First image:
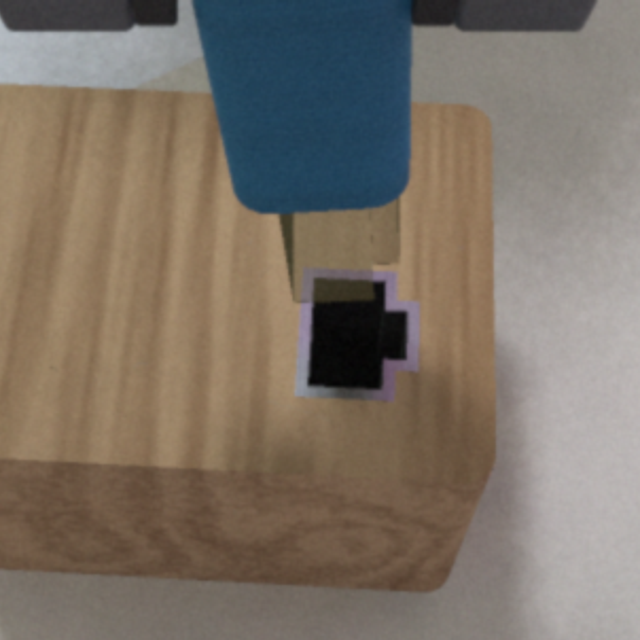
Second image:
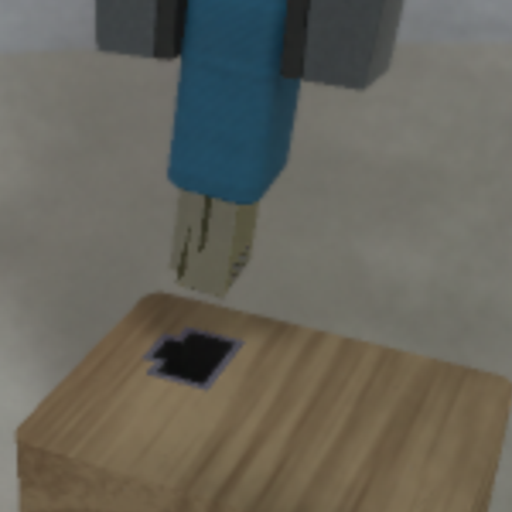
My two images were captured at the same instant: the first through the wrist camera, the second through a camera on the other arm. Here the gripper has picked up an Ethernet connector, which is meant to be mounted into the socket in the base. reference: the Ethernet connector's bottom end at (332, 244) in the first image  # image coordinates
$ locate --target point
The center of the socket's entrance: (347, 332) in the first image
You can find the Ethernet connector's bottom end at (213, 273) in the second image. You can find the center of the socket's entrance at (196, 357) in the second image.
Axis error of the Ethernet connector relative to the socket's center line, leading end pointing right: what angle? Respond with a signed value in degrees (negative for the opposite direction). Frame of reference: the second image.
-5

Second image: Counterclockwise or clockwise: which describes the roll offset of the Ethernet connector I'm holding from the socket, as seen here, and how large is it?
Counterclockwise, 3°.

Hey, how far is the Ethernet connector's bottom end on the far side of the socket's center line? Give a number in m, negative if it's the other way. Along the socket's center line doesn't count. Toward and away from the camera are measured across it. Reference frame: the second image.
-0.001

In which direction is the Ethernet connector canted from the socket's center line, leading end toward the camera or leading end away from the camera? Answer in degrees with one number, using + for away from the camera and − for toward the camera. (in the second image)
2

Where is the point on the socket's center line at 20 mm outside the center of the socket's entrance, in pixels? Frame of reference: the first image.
(358, 199)

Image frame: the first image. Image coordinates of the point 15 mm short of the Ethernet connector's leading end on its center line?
(320, 118)

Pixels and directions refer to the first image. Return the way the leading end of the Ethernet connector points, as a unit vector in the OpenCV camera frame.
[0.09, 0.38, 0.92]

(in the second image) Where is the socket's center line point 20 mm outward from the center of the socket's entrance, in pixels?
(202, 229)

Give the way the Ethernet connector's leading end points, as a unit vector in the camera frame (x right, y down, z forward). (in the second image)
[-0.08, 0.83, 0.55]

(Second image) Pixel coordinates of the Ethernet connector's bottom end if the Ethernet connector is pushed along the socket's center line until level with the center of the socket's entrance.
(209, 360)

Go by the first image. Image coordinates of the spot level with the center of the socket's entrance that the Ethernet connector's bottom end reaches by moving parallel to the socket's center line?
(327, 331)

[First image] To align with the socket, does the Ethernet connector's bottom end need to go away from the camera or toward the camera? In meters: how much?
0.000 m
